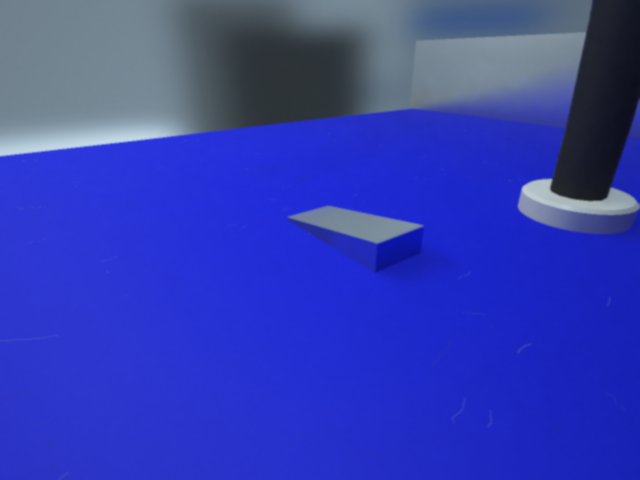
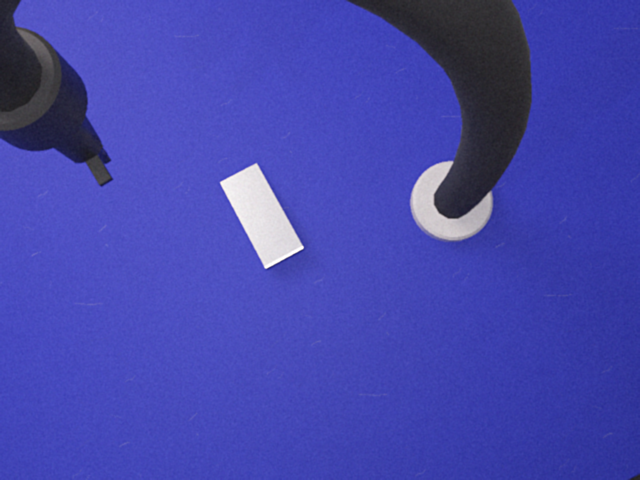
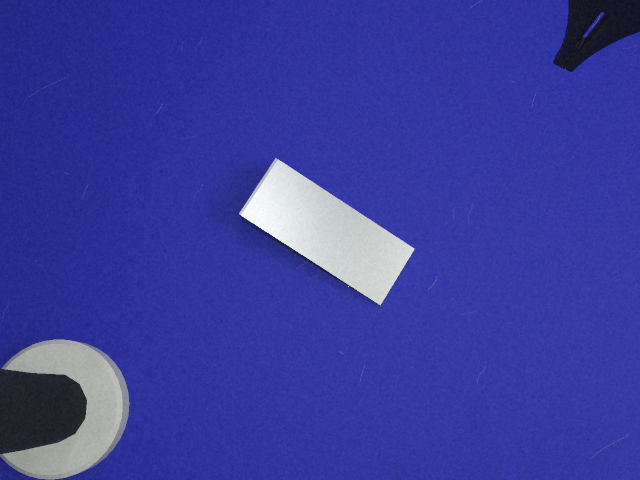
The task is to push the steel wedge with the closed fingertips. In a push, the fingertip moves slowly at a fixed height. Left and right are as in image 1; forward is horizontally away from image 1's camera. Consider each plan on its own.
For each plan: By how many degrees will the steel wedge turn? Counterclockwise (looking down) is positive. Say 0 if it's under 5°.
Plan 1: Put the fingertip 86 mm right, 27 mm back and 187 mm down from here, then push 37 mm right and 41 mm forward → -39
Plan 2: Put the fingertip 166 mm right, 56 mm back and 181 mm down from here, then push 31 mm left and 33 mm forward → 0
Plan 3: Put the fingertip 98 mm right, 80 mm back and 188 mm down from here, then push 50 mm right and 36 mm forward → 20
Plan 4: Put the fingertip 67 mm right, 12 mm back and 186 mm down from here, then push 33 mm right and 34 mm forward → -22
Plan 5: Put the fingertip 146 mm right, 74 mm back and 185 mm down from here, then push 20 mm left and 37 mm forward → -7
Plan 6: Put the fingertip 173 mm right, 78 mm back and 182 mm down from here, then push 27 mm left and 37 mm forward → 0
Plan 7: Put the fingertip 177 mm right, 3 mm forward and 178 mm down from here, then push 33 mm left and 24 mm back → -12
